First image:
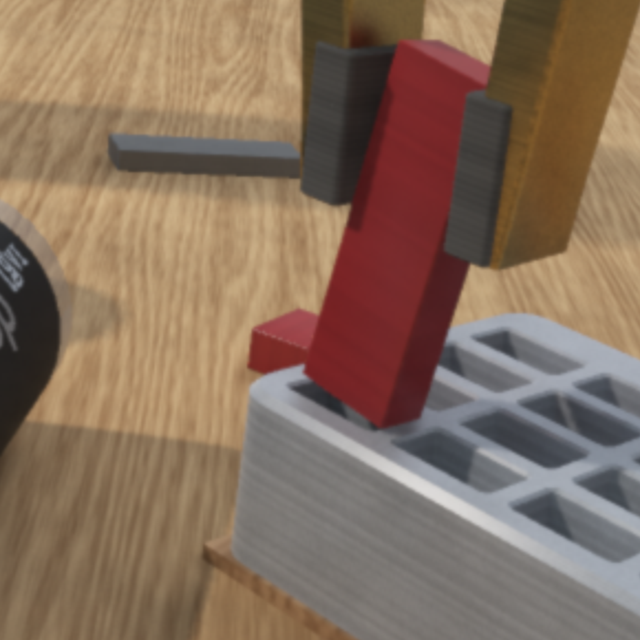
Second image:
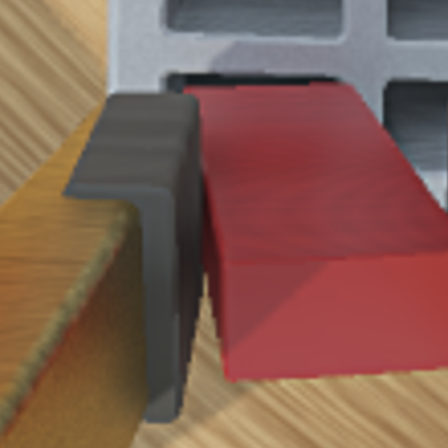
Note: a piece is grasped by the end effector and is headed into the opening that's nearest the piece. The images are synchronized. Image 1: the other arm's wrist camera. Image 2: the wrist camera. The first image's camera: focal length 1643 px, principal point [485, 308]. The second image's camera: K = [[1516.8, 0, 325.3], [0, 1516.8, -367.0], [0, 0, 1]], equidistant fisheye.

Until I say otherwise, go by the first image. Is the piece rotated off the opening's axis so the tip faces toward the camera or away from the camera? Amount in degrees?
away, 3°

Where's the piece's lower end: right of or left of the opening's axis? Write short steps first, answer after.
Tip at [361, 396], opening at [351, 400]
Gap along the axis ≈ 1.9 mm
Pushed straight in, it lands at [359, 405]
Its miss has a component of 8.8 px right
Scale that way ≈ 5.28 px/mm
Offset = 8.8 / 5.28 = 1.7 mm
So: right

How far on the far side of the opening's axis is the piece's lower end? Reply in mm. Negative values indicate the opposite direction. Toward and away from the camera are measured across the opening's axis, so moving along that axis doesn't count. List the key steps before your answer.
The first image: tip at [361, 396], opening at [351, 400]
The second image: tip at [269, 128], opening at [251, 122]
Let g be the gap along the axis, d the offset away from the first image's camera, and s the offset to the right in the first image
s ≈ 1.7 mm
In the first image it looks 1.1 mm out along the axis: 0.92 g + 0.4 d = 1.1
In the second image it looks 2.3 mm across the axis (right is positive): -0.76 d + 0.65 s = 2.3
Solving: g = 1.9 mm, d = -1.6 mm
So: -1.6

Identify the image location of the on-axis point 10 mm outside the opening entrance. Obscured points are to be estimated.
[358, 352]

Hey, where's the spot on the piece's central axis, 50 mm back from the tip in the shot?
[435, 153]

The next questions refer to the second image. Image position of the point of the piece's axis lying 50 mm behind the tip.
[323, 253]

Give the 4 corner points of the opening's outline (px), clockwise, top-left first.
[164, 73], [342, 79], [339, 170], [163, 163]

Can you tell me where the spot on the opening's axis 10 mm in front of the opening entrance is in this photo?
[248, 146]

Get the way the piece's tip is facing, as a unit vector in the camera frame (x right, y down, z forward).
[-0.14, 0.07, 0.99]

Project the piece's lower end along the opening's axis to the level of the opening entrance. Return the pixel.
[269, 123]
